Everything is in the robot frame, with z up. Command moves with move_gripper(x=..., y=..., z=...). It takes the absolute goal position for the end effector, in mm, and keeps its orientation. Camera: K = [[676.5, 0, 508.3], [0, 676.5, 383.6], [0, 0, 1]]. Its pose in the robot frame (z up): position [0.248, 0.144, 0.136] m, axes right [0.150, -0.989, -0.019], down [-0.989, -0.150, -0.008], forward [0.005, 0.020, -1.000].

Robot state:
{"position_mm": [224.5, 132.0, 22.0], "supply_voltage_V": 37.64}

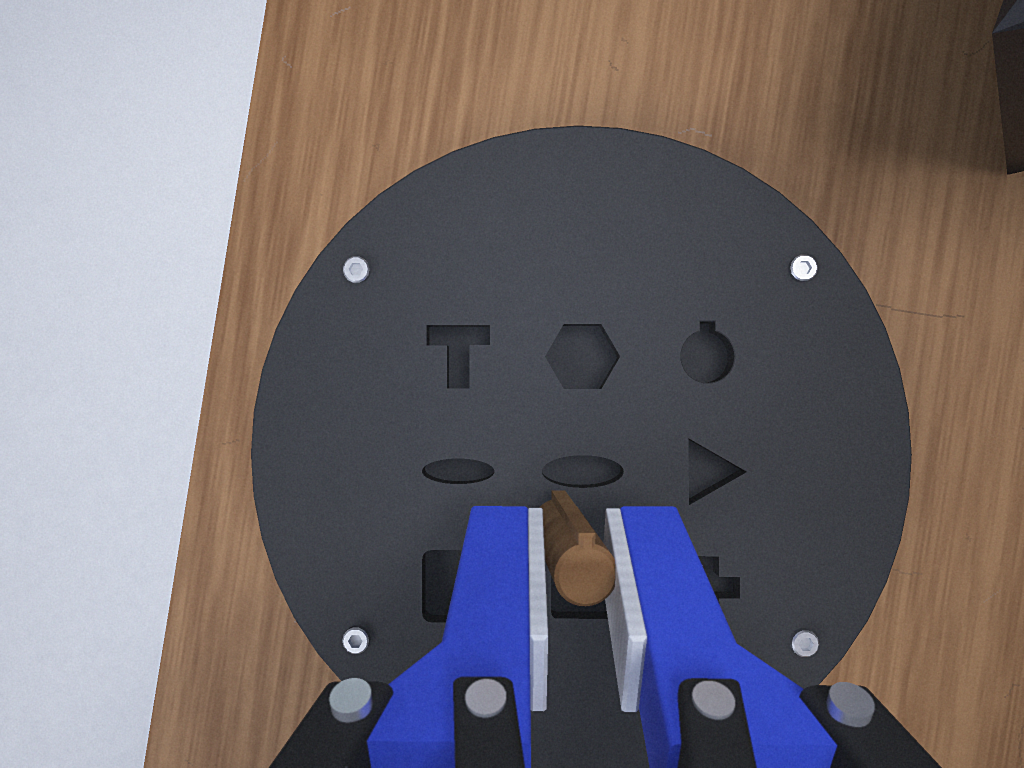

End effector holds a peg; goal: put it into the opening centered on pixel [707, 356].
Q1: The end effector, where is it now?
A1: [224.5, 132.0, 22.0]
